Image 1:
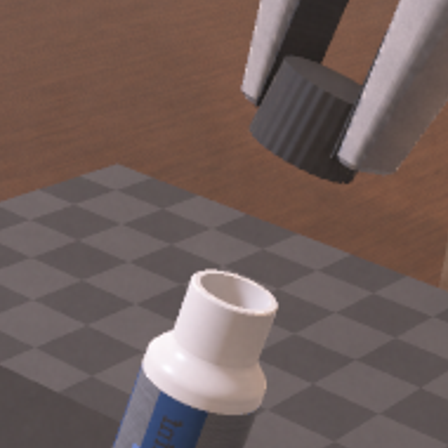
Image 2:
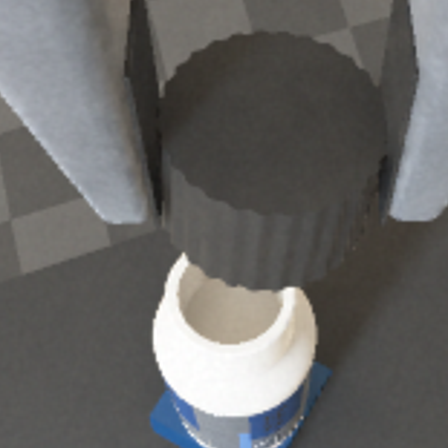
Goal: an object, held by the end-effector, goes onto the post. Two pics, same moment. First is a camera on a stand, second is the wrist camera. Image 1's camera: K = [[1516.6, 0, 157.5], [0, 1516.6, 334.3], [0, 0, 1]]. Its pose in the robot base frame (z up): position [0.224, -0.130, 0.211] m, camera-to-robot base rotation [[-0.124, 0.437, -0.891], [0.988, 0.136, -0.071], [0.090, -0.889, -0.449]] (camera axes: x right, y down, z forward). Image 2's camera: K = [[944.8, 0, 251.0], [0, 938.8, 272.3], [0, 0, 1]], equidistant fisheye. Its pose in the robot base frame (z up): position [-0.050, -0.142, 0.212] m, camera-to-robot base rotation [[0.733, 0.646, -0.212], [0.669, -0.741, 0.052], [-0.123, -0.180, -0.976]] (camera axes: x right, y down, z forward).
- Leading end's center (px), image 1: (301, 153)
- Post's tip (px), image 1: (235, 291)
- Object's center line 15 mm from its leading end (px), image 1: (335, 90)
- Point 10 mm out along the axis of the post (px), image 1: (250, 251)
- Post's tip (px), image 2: (230, 293)
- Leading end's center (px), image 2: (264, 200)
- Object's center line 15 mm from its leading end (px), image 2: (273, 123)
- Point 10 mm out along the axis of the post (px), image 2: (228, 269)
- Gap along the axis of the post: 36 mm
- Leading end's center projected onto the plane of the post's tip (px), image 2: (264, 301)
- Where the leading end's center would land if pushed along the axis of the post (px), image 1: (245, 303)

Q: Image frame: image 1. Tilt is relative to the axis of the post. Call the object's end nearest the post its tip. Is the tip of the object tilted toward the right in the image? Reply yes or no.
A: no

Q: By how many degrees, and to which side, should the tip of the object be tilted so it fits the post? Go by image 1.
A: 7.5° to the right

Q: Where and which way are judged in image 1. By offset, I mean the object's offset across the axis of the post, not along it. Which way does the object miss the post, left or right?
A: right

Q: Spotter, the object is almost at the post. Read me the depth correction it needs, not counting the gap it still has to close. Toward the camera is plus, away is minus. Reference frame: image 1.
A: -5 mm

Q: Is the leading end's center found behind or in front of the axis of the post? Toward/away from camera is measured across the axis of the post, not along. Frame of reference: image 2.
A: In front

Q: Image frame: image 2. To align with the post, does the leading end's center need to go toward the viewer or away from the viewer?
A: Away
